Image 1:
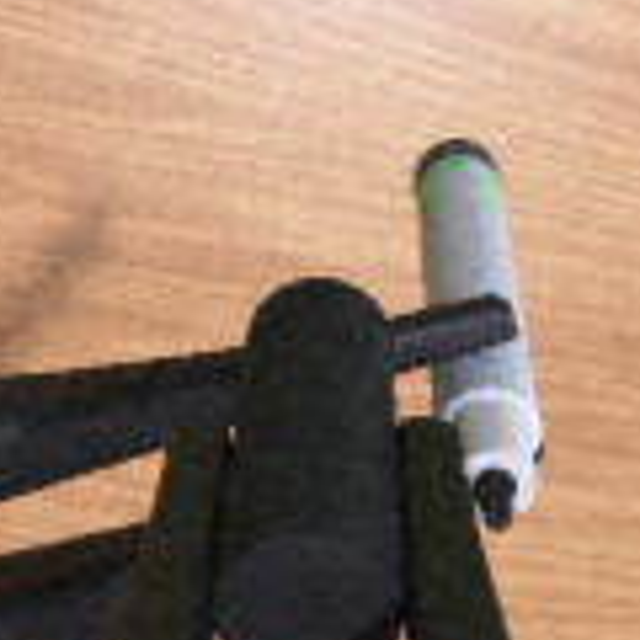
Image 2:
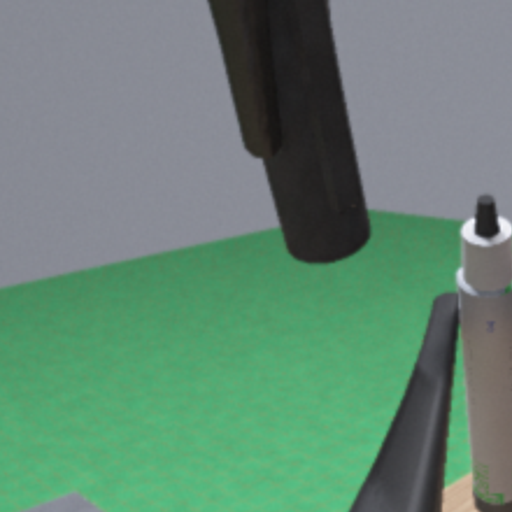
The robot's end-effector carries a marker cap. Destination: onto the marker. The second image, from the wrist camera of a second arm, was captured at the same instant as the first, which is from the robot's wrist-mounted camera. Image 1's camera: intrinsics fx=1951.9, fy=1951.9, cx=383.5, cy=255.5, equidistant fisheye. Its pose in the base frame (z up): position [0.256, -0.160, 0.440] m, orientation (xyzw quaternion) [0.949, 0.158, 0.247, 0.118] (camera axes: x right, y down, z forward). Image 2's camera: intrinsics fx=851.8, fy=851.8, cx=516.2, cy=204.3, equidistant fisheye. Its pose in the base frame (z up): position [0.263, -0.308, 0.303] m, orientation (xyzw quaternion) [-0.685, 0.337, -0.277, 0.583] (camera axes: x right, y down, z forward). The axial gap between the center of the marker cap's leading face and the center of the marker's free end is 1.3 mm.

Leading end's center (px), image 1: [319, 343]
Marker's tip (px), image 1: [498, 520]
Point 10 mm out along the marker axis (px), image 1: [505, 575]
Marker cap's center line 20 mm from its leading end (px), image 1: [316, 437]
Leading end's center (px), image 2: [329, 238]
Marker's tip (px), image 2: [485, 199]
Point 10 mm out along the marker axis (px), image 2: [483, 151]
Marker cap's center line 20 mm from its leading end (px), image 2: [304, 134]
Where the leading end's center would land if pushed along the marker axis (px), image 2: [330, 244]
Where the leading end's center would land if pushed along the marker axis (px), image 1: [319, 337]
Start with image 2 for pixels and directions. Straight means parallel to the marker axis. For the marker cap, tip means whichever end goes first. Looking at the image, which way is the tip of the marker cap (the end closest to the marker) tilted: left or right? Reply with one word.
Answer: right
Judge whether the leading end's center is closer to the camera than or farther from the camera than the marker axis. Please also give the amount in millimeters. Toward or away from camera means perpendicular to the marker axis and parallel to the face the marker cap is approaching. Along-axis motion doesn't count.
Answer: 8.7 mm closer
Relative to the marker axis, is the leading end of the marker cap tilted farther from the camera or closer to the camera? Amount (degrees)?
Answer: 1° closer
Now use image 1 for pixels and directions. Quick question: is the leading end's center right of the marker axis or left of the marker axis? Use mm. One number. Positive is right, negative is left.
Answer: -17.3
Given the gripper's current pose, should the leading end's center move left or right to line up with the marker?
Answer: Right
